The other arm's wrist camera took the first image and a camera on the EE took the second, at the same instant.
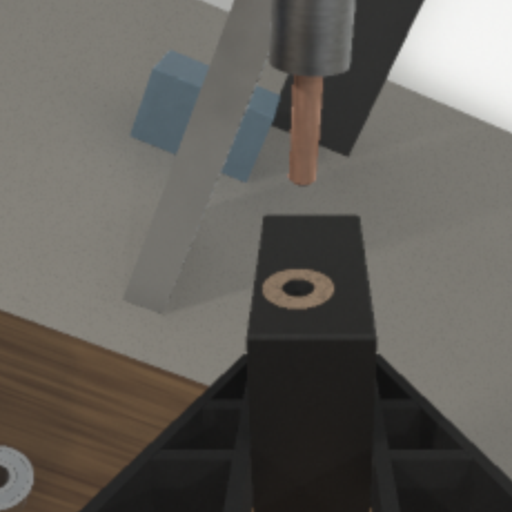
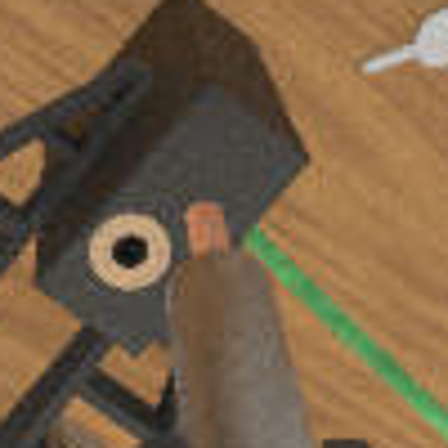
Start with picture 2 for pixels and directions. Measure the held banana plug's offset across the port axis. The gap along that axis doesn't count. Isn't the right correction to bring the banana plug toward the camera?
No
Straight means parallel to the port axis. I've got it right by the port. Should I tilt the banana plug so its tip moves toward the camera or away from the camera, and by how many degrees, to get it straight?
Tip away from the camera, 5°
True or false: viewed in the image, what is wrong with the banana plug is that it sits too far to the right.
True
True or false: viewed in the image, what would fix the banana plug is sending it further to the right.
False
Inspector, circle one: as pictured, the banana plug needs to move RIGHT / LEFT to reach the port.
Left
